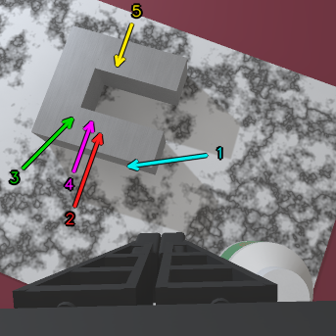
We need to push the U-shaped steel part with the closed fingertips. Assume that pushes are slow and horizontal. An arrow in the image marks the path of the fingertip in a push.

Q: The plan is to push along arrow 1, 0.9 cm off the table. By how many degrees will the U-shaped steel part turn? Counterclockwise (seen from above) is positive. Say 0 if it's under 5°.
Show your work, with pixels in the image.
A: The push goes from (206, 155) to (129, 166).
In the image, it goes mostly left.
The center of mass is at (109, 100).
The push's line passes below the center of mass.
Pushing left, below the center of mass, turns it clockwise.
Answer: -25
